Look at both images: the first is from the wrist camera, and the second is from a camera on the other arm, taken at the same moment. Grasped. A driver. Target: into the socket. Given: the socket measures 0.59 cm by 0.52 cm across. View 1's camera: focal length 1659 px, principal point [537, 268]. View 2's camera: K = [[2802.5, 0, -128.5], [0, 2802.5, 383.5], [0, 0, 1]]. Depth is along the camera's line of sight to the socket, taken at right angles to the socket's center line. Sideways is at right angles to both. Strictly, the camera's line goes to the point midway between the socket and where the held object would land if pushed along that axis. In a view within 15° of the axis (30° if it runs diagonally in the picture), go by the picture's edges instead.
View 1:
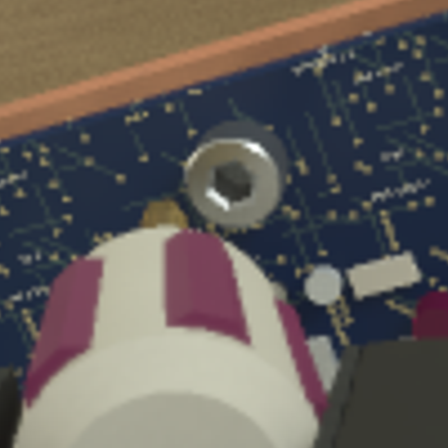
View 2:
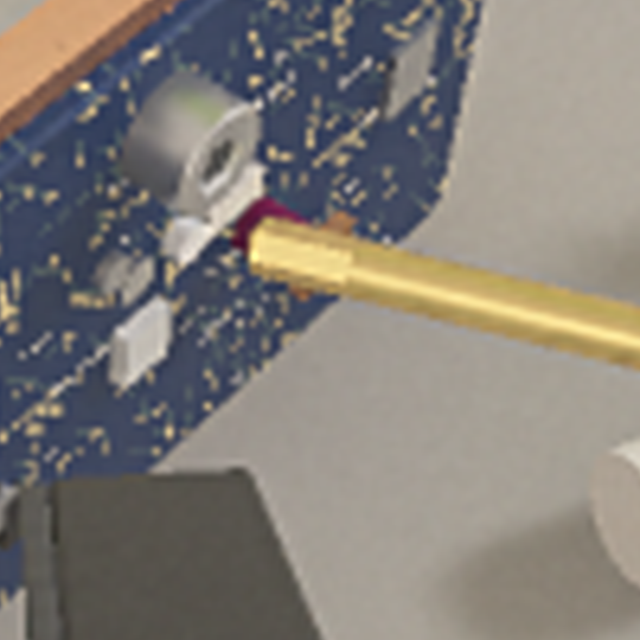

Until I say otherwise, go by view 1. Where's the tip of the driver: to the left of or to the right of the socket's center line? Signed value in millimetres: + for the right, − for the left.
-6
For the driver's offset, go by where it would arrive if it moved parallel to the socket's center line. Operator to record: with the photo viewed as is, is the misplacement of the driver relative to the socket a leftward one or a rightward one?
Leftward
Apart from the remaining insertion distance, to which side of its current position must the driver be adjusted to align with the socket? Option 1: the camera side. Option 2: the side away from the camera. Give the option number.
1
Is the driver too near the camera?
No
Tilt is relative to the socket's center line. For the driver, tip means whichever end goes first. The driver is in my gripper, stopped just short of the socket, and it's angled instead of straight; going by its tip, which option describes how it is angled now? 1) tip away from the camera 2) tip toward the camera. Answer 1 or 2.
1
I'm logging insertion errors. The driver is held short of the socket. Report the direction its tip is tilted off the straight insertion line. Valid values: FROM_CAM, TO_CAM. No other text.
FROM_CAM
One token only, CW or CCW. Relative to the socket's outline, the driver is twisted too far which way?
CW
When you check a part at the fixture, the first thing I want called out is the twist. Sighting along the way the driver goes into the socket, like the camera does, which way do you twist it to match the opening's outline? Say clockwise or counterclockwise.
counterclockwise
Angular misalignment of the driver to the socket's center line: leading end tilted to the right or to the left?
Left
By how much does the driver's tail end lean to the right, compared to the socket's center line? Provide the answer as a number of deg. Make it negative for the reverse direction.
5
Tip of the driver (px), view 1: [163, 219]
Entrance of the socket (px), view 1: [232, 185]
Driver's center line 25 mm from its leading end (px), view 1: [164, 256]
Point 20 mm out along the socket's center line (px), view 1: [202, 245]
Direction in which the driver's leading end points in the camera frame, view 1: [-0.22, -0.20, 0.96]
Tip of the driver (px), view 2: [256, 244]
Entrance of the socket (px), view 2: [221, 164]
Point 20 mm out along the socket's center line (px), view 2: [386, 266]
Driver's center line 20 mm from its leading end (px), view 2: [458, 294]
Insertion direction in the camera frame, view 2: [-0.73, -0.52, 0.44]
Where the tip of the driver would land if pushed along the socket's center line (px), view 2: [177, 194]
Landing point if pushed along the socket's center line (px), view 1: [179, 191]
